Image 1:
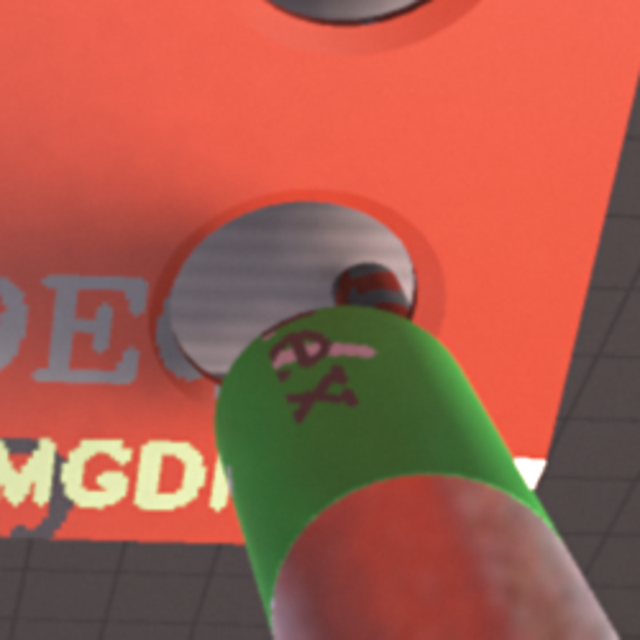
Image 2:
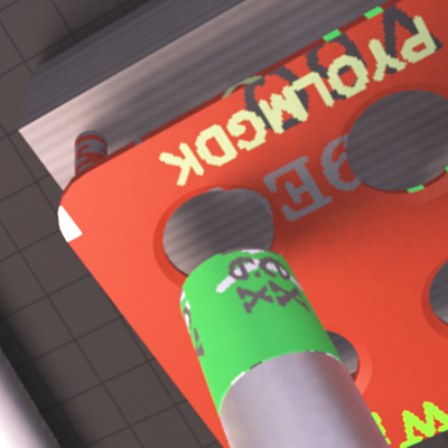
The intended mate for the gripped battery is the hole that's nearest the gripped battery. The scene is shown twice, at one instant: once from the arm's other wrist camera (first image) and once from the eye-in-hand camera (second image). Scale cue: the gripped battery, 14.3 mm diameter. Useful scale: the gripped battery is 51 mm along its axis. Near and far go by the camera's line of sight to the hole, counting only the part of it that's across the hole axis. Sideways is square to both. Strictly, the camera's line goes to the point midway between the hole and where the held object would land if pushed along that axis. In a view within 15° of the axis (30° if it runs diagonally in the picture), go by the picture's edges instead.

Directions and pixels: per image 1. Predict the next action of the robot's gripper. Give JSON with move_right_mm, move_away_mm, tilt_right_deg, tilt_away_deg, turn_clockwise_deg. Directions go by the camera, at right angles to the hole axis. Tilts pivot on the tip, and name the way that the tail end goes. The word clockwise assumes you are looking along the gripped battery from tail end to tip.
{"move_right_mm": -0.1, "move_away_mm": 0.2, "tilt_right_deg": -1, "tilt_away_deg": 11, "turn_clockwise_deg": 0}
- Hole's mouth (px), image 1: (297, 312)
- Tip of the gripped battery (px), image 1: (341, 420)
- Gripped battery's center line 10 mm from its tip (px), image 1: (395, 542)
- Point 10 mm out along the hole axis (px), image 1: (347, 440)
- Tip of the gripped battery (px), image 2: (234, 288)
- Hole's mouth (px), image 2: (220, 241)
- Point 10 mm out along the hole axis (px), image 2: (236, 293)
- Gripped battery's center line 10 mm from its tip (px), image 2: (266, 358)
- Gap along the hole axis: 8.8 mm
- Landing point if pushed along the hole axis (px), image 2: (220, 243)
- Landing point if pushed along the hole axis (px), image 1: (297, 309)

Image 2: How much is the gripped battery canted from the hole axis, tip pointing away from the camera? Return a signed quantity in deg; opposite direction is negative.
-10

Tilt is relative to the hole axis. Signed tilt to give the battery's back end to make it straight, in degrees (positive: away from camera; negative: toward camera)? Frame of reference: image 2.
-10°
